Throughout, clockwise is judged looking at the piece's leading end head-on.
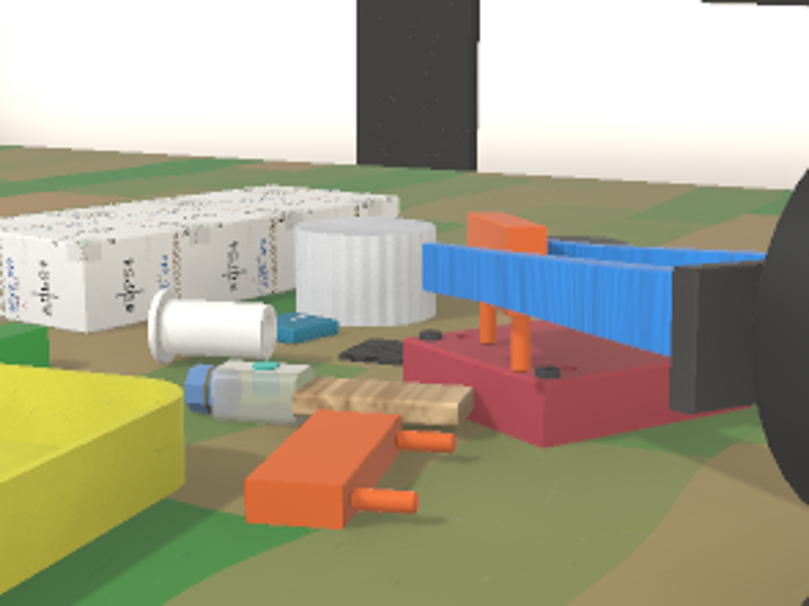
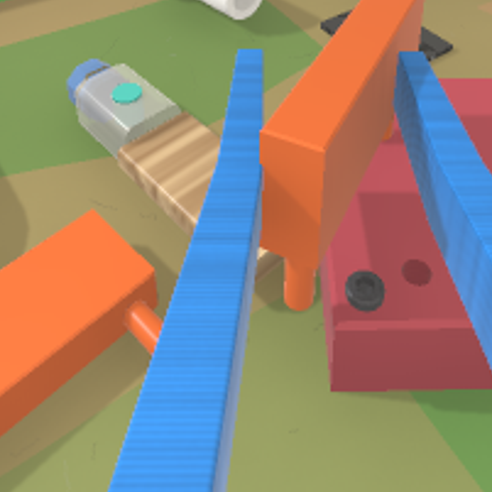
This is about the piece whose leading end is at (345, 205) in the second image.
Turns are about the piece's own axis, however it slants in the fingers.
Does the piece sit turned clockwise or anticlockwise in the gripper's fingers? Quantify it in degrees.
Anticlockwise, 26°
